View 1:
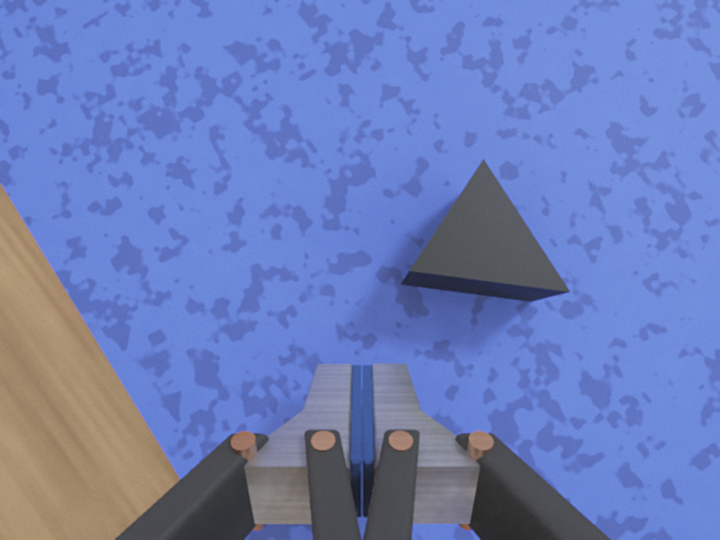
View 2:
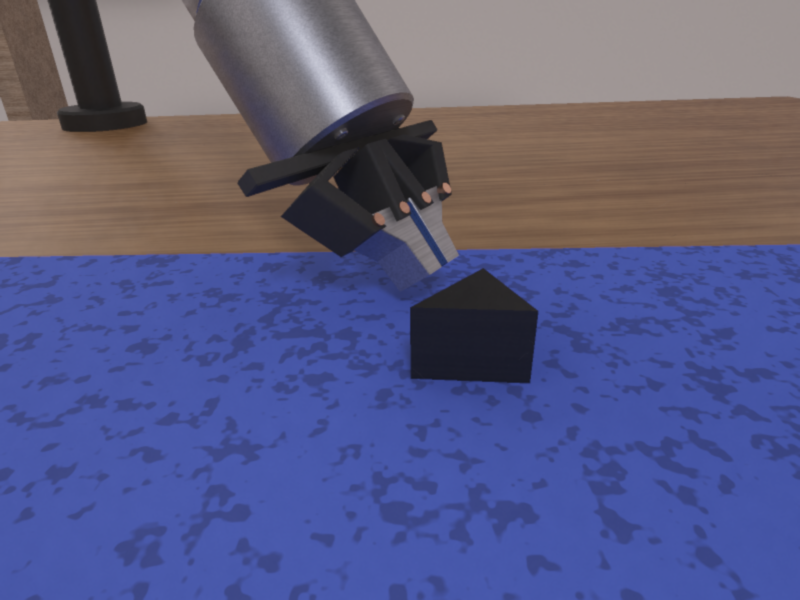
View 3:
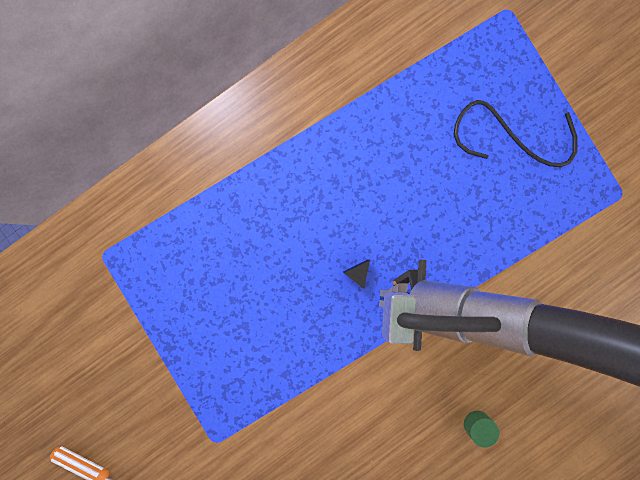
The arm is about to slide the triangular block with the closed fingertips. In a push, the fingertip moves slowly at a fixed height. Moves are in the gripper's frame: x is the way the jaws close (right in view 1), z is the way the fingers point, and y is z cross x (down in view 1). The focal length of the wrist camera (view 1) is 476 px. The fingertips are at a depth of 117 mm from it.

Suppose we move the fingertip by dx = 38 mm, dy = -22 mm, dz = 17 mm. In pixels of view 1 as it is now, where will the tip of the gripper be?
(511, 279)

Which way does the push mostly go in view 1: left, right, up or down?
right

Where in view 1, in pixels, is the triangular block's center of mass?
(474, 250)

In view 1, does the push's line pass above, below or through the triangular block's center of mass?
Below it

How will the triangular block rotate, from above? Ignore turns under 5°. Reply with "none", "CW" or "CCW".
CCW
